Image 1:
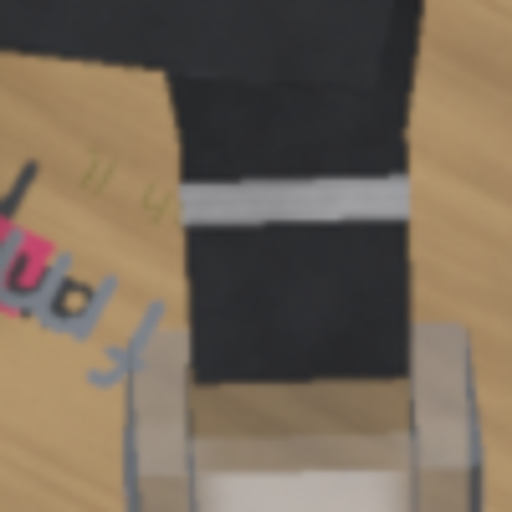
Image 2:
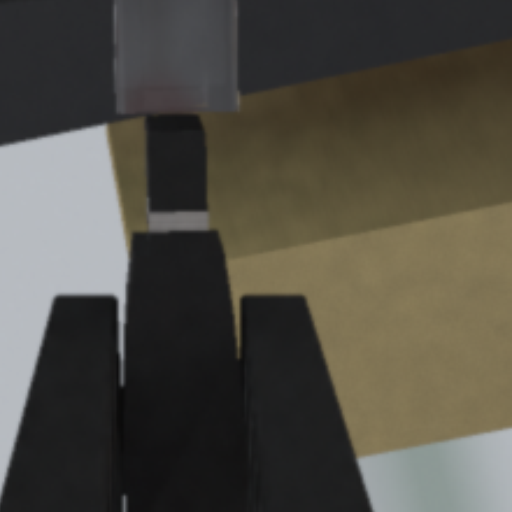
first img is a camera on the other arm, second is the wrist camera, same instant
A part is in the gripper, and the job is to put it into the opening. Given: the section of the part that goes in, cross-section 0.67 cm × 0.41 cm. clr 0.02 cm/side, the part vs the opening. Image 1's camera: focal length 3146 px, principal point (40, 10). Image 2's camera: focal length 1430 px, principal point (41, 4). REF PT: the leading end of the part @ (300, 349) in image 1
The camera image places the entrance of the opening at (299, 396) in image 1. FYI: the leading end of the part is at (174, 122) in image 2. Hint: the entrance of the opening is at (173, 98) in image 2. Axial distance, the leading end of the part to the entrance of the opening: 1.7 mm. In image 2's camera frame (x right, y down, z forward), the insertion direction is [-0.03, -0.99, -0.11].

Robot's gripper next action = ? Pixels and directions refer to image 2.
It's lined up and straight, so slide it straight in.
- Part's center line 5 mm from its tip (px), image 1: (295, 208)
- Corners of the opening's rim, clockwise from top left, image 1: (188, 361), (409, 355), (416, 433), (186, 439)
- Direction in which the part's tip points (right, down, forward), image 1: [0.07, 0.90, 0.43]
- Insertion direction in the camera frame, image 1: [0.07, 0.90, 0.43]
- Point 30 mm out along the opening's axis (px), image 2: (180, 499)
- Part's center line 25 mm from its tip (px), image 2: (181, 456)
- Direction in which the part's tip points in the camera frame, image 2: [-0.03, -0.99, -0.11]
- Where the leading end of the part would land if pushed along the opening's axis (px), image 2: (173, 98)
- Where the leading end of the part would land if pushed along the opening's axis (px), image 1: (302, 396)
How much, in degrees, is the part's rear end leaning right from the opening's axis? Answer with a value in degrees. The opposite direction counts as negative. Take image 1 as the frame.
-0.1
